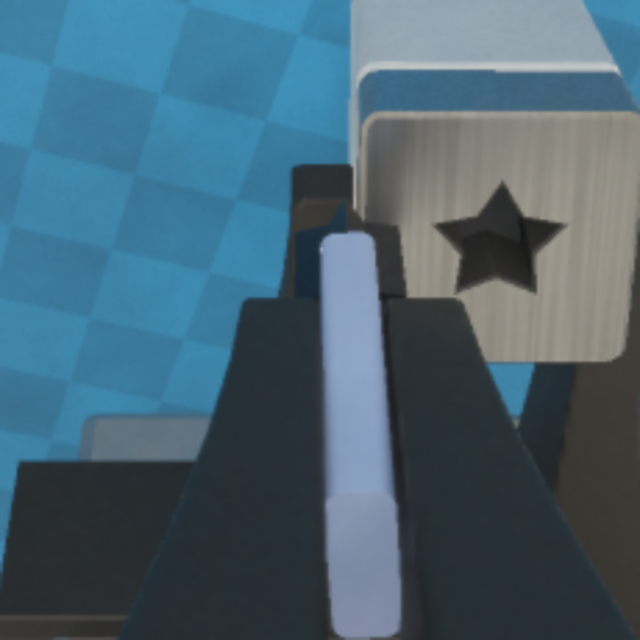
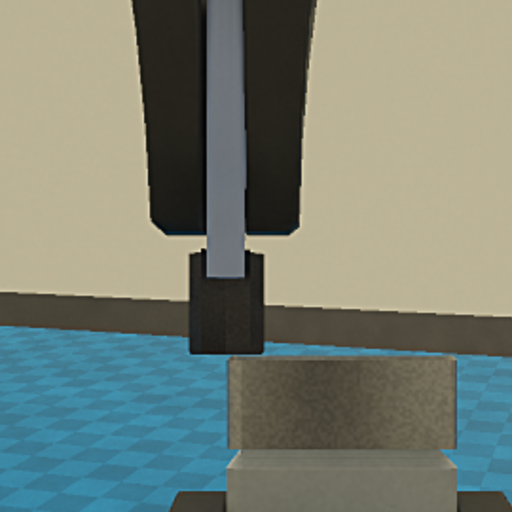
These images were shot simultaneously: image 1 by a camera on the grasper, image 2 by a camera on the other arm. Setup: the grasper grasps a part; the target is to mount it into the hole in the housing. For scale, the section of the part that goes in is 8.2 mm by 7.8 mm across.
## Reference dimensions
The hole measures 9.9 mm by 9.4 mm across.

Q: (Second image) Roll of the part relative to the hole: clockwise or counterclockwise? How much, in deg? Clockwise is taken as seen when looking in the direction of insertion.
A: 3.9° counterclockwise

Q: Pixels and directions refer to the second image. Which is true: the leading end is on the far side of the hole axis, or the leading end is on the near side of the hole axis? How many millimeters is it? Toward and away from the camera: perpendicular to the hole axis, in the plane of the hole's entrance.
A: 1 mm to the far side

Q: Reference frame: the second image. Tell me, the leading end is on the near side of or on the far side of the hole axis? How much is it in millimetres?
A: 1 mm to the far side

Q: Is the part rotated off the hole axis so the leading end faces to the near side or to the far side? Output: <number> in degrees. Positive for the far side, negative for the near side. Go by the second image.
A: 0.0
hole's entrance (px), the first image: (498, 244)
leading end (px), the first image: (348, 242)
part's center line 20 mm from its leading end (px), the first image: (355, 386)
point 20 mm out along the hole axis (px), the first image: (534, 388)
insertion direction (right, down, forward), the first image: [0.00, -0.40, 0.92]
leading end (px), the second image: (226, 354)
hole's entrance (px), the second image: (339, 355)
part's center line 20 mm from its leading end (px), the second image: (226, 167)
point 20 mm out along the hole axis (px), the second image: (339, 168)
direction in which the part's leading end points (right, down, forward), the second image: [0.00, 1.00, -0.01]
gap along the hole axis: 0 mm
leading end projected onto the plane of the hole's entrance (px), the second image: (226, 355)
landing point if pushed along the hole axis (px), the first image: (347, 241)
